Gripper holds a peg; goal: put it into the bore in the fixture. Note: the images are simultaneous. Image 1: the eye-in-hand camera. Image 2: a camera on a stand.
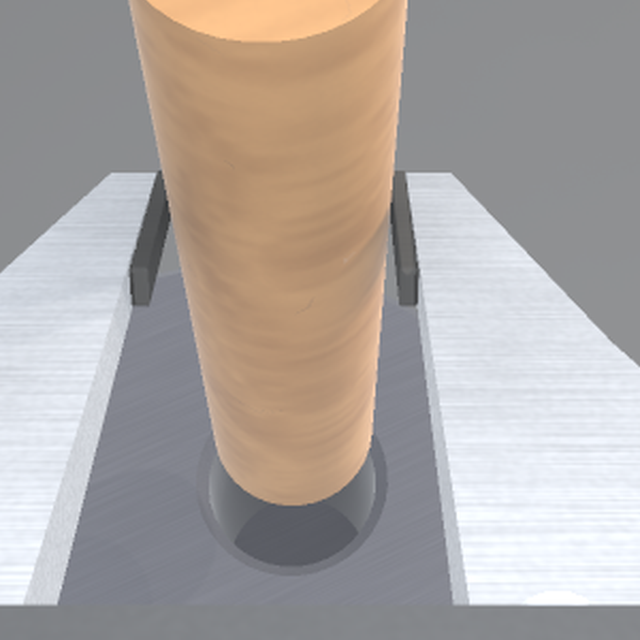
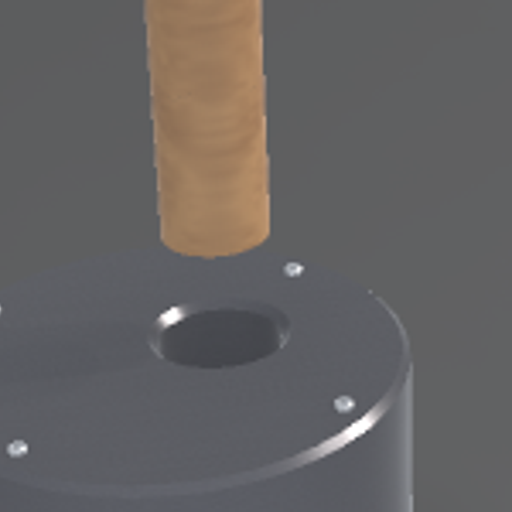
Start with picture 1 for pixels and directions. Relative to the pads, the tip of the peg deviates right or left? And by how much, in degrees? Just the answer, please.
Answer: 0°
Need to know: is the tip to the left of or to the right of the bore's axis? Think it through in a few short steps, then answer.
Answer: Tip at (293, 427), bore at (292, 477)
Gap along the axis ≈ 25.4 mm
Pushed straight in, it lands at (296, 482)
Its miss has a component of 4.4 px right
Scale that way ≈ 5.93 px/mm
Offset = 4.4 / 5.93 = 0.7 mm
Answer: Right
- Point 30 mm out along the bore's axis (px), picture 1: (287, 411)
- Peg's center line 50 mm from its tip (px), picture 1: (284, 275)
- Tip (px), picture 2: (215, 231)
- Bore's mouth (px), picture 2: (219, 332)
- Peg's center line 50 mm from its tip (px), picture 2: (202, 12)
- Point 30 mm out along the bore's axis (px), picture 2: (211, 210)
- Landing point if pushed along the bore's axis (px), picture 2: (221, 334)
